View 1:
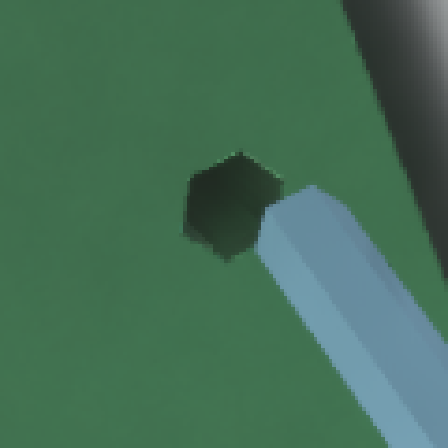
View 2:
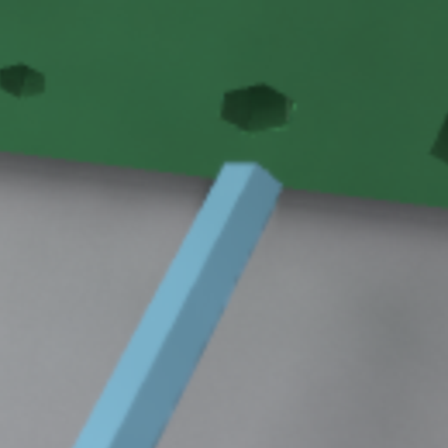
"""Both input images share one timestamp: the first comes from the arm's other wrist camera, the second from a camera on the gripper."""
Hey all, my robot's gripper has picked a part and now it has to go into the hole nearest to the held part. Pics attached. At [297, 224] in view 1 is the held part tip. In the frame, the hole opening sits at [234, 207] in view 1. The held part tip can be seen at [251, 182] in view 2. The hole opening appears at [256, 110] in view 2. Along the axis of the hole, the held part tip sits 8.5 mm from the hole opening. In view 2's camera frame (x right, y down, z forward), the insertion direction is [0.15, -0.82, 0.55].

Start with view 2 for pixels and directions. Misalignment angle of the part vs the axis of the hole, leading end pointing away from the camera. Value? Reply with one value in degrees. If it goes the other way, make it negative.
+4
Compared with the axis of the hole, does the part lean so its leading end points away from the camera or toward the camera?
away
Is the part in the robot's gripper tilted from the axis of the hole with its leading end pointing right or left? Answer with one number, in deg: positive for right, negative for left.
+18
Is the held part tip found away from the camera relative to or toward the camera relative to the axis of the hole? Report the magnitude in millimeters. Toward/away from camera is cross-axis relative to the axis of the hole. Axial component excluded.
away, 2.5 mm
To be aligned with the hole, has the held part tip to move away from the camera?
no
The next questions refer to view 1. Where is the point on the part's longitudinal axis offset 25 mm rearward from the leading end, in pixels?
[441, 427]
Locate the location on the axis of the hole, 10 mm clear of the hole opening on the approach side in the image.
[276, 248]
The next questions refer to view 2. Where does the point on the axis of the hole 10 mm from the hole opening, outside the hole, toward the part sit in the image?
[252, 179]
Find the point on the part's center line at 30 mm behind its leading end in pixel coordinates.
[145, 390]
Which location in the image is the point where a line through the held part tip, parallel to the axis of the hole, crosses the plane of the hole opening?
[255, 124]
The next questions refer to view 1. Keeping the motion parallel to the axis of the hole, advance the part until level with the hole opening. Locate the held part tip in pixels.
[260, 189]
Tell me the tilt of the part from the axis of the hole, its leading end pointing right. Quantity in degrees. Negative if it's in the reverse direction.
-5
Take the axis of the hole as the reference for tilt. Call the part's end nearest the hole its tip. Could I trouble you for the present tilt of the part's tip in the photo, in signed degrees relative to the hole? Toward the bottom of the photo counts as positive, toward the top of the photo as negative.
-18°
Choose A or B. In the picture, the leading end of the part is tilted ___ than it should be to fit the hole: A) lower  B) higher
B
